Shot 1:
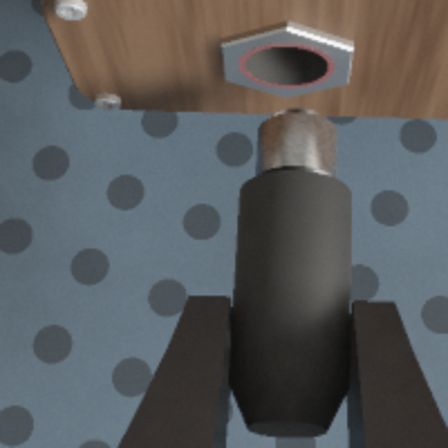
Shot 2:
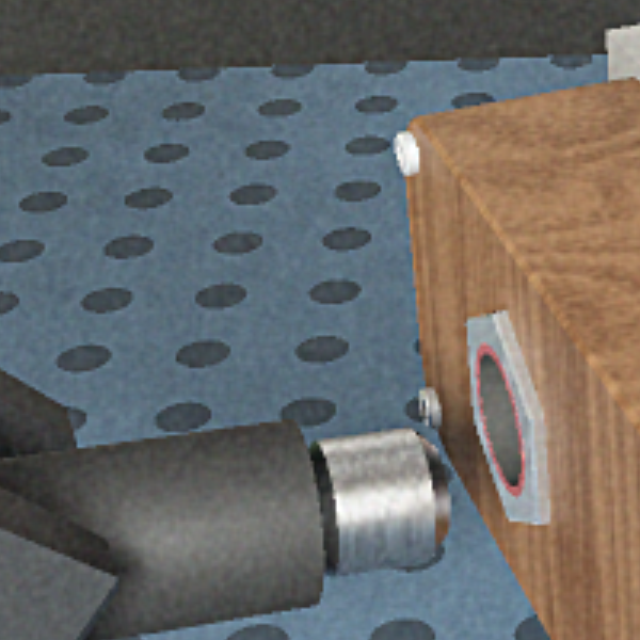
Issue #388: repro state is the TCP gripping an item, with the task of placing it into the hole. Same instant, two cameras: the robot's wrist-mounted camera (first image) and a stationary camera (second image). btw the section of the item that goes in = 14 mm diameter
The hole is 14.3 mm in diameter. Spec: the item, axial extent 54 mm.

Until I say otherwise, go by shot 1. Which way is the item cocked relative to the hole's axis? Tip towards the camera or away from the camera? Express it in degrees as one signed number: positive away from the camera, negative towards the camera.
5
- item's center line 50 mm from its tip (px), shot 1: [287, 407]
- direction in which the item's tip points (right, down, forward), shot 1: [0.04, -0.92, 0.38]
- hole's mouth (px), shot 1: [286, 66]
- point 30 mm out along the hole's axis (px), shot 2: [212, 486]
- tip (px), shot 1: [298, 122]
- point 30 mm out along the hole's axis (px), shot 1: [280, 234]
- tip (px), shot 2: [436, 491]
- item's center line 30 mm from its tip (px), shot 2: [141, 537]

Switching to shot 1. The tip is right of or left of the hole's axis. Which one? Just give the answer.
right

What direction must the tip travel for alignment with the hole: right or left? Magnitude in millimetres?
left, 2.3 mm

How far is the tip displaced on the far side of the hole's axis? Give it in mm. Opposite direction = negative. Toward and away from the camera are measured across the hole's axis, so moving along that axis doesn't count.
5.3

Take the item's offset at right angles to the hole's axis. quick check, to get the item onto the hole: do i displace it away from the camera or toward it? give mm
toward the camera, 5.3 mm
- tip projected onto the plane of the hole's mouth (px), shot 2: [509, 474]
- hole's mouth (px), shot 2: [499, 419]
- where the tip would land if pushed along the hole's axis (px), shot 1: [299, 81]

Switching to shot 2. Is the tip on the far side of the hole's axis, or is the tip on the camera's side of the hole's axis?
far side

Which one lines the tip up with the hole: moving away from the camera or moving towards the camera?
towards
